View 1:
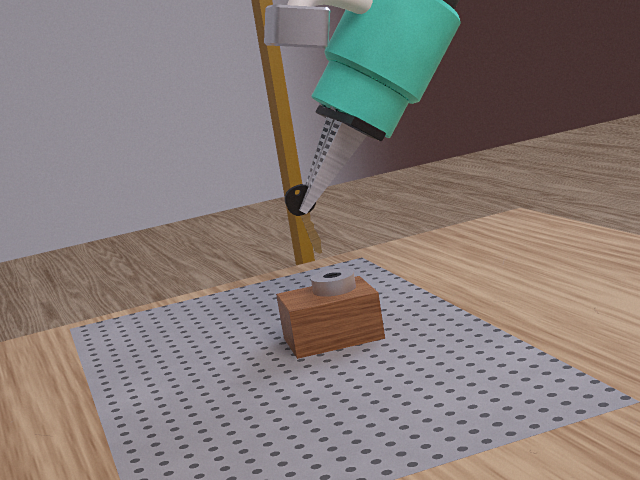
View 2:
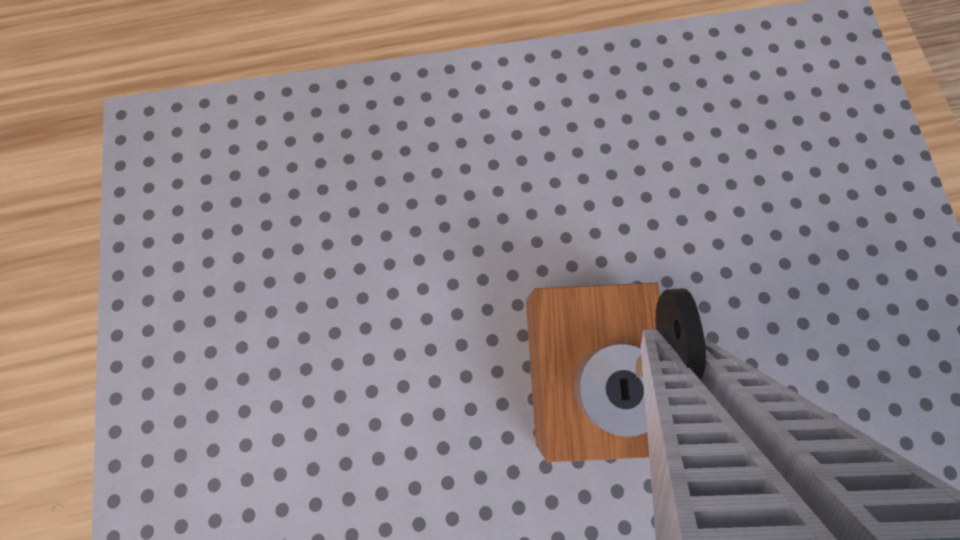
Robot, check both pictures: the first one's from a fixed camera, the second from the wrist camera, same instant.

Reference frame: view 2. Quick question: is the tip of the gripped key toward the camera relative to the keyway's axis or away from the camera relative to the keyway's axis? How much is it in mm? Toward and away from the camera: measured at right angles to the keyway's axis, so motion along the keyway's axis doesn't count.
Toward, 1.0 mm

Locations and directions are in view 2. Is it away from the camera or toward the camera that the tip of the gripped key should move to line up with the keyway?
Away

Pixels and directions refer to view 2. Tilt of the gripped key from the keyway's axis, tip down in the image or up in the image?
Down

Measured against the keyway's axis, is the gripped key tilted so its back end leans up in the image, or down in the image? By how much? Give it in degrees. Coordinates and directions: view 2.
Up, 11°

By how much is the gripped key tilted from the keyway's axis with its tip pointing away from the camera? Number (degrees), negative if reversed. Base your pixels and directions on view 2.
+8

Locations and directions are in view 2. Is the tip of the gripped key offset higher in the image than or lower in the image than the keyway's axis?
Higher

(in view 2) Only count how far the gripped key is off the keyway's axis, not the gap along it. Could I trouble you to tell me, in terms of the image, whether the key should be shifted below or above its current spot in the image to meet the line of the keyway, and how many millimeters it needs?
Below, 5.3 mm
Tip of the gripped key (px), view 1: [320, 252]
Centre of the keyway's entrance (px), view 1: [332, 275]
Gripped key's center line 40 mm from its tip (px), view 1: [300, 199]
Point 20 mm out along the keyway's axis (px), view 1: [327, 246]
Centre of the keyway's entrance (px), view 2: [624, 389]
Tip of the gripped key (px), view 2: [640, 373]
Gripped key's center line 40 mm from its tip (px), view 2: [678, 336]
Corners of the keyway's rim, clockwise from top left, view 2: [619, 378], [627, 378], [630, 400], [621, 400]
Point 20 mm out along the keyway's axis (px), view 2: [646, 393]
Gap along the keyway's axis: 17.0 mm
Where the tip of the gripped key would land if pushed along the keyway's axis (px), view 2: [622, 372]
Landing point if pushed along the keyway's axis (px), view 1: [324, 276]

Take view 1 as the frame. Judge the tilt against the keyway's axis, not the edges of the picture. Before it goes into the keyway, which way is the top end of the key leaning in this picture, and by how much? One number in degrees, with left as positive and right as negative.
11°

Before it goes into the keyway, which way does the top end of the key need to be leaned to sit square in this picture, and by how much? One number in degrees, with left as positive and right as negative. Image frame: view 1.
-11°
